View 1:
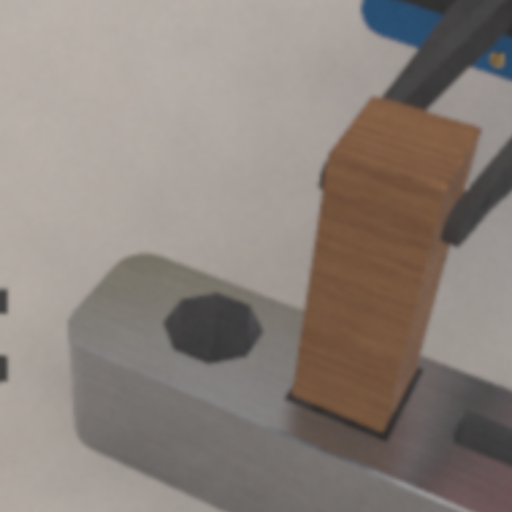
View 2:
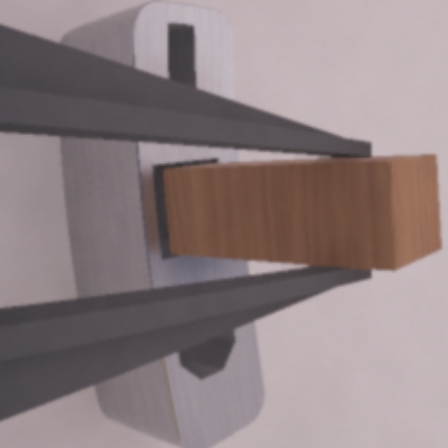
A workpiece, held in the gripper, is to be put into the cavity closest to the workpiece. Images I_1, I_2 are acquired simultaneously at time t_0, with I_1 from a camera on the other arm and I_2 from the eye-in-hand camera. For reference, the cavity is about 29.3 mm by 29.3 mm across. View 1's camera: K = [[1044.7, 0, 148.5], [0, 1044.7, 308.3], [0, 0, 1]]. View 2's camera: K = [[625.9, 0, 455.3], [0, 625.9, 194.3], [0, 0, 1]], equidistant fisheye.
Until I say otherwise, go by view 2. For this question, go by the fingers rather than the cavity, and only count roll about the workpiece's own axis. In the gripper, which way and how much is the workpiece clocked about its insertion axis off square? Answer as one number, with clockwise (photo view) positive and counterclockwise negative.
-7°

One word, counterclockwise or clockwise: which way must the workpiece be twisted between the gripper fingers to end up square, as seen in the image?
clockwise
